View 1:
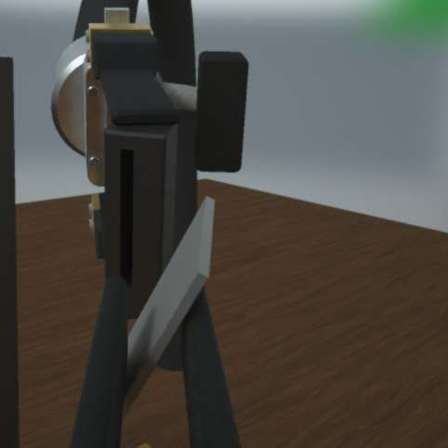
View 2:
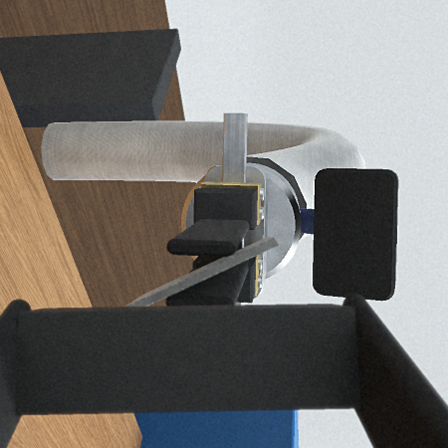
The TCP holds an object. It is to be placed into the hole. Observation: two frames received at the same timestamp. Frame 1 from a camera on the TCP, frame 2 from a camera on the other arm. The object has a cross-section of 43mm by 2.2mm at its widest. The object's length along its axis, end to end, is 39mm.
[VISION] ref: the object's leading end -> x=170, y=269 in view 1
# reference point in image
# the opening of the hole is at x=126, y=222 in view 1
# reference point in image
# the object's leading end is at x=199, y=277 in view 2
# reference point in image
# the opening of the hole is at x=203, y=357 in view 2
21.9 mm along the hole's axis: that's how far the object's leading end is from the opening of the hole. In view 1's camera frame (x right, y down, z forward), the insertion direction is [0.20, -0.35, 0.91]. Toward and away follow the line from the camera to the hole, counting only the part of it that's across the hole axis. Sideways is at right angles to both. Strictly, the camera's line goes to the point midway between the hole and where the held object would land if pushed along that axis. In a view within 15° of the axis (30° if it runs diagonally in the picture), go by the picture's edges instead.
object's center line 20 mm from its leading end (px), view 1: x=160, y=312
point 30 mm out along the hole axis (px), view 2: x=200, y=342
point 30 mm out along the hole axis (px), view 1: x=94, y=277
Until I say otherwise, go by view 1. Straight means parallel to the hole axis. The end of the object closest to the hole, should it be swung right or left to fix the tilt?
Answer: It should be swung right.
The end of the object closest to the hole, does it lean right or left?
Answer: It leans left.
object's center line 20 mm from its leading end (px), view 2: x=203, y=272
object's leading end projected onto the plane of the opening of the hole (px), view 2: x=201, y=276
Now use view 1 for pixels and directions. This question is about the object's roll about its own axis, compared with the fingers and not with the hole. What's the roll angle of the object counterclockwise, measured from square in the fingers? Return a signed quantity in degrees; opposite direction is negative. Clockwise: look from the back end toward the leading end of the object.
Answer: -26
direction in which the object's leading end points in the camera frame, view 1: [0.13, -0.28, 0.95]
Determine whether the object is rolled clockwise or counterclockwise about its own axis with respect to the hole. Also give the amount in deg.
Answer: 24 degrees clockwise
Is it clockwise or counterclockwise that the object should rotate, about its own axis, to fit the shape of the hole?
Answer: counterclockwise
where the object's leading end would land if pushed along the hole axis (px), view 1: x=183, y=229
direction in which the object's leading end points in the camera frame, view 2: [-0.06, -0.10, -0.99]
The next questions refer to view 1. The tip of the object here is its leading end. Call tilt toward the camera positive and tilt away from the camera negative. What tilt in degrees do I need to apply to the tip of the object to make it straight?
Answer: +6°
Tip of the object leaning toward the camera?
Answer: No
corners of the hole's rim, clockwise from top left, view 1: x=120, y=148, x=133, y=150, x=132, y=289, x=119, y=287
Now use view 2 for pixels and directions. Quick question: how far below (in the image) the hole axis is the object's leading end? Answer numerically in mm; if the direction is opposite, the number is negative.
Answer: -17
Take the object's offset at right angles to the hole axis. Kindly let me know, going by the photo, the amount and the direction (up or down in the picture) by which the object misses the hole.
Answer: Up, 17 mm
